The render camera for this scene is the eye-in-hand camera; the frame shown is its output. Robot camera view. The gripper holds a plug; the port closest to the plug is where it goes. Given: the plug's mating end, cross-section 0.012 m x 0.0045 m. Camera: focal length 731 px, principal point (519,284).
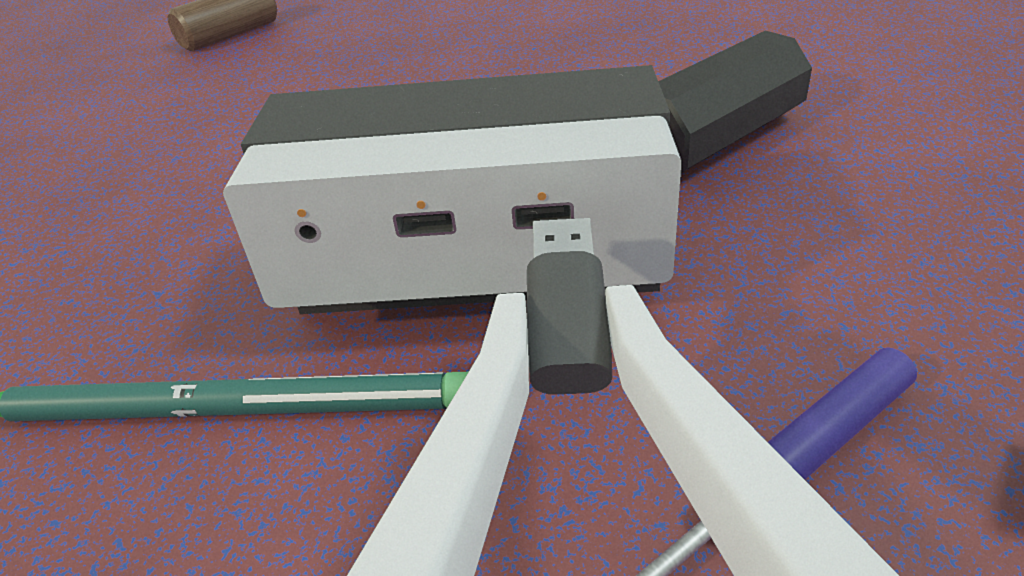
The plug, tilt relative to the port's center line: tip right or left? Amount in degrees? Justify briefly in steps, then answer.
Tip at (561,226)
30 mm back along its center line: (568,337)
If it were straight, that would be at (571,321)
The difference has a component of 3.6 px left
At about 5.51 px/mm, that's 3.6 / 5.51 = 0.7 mm
Its rear end leans asin(0.7 / 30) = 1° that way, so its tip points right
Answer: Right, 1°
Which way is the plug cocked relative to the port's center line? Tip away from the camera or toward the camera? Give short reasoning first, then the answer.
Tip at (561,226)
30 mm back along its center line: (568,337)
If it were straight, that would be at (571,321)
The difference has a component of 17.0 px away from the camera
At about 4.06 px/mm, that's 17.0 / 4.06 = 4.2 mm
Its rear end leans asin(4.2 / 30) = 8° that way, so its tip points toward the camera
Answer: Toward
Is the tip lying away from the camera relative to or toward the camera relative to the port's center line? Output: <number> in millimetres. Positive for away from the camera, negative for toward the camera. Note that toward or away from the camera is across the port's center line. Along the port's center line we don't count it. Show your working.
Tip at (561,226), port at (543,216)
Gap along the axis ≈ 10.0 mm
Pushed straight in, it lands at (559,201)
Its miss has a component of 13.2 px toward the camera
Scale that way ≈ 3.76 px/mm
Offset = 13.2 / 3.76 = 3.5 mm
Answer: -3.5
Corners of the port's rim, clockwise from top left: (514,208), (570,204), (571,223), (516,227)
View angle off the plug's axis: 43°
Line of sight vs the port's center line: 34°
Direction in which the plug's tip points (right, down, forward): [0.00, -0.73, 0.68]
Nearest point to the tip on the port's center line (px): (544,241)
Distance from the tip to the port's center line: 5.2 mm
